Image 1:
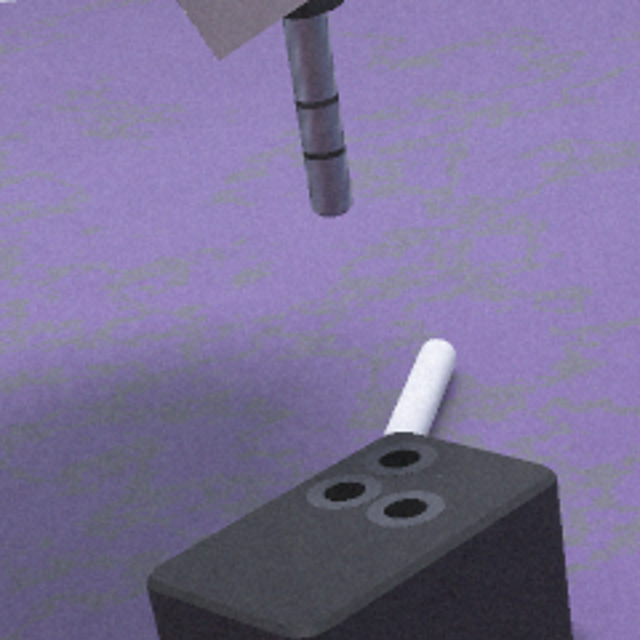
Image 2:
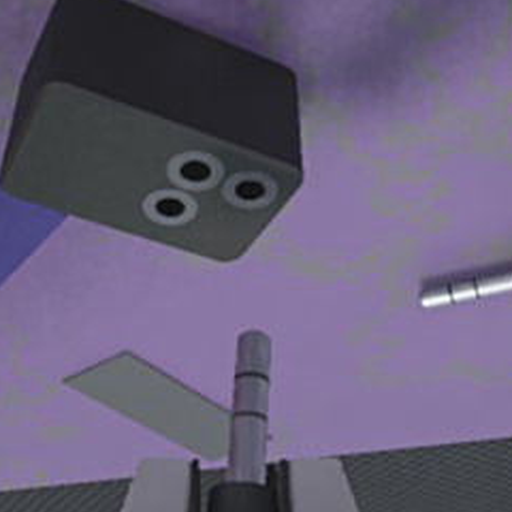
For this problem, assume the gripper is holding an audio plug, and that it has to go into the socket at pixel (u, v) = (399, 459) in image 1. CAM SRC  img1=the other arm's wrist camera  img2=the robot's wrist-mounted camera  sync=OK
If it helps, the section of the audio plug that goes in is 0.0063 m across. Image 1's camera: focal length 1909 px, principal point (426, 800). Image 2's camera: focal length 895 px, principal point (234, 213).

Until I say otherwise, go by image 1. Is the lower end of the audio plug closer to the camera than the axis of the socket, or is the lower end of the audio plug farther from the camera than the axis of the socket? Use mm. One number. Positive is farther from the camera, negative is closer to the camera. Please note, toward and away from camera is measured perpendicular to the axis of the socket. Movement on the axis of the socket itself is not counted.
2

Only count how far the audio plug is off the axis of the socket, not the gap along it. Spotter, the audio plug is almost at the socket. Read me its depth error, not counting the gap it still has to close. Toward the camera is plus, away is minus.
-2 mm

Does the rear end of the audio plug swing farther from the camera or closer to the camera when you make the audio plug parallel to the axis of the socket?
Farther

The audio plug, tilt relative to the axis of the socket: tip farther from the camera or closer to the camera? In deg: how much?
Farther, 4°
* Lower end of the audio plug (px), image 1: (333, 211)
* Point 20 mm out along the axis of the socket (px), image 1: (382, 341)
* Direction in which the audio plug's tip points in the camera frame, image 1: [0.11, 0.77, 0.62]
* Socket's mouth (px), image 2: (249, 190)
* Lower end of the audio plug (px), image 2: (254, 336)
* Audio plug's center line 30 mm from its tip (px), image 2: (244, 495)
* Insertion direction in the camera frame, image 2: [0.00, -0.76, 0.65]
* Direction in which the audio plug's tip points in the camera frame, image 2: [0.07, -0.78, 0.63]
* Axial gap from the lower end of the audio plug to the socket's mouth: 41 mm
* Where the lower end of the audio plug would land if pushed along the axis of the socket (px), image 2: (251, 175)
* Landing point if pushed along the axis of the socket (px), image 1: (372, 458)

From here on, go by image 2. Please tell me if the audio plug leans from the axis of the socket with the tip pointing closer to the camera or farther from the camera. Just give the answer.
Closer

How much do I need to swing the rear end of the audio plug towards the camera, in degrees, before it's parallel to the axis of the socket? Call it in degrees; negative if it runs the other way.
2

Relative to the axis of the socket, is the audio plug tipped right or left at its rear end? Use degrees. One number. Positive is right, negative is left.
-4

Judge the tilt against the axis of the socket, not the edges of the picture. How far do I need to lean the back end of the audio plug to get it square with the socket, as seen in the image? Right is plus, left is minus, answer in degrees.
4°
